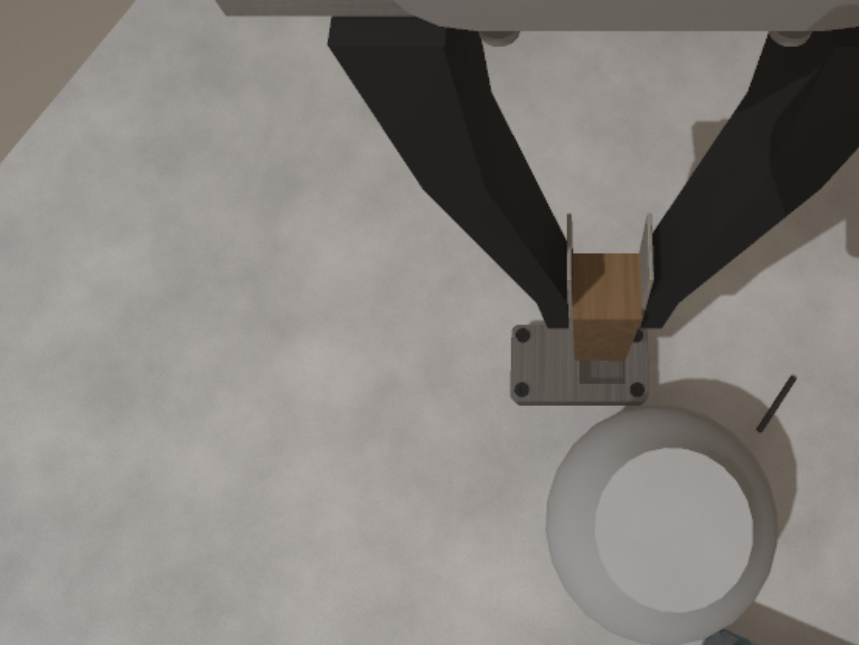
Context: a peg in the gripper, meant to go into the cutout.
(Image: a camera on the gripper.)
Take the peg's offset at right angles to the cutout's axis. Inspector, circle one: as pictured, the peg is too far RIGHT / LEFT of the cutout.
Left

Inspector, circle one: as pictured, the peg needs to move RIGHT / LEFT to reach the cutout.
Right

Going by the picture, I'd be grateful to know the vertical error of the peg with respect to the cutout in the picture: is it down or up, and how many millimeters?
Up, 2 mm
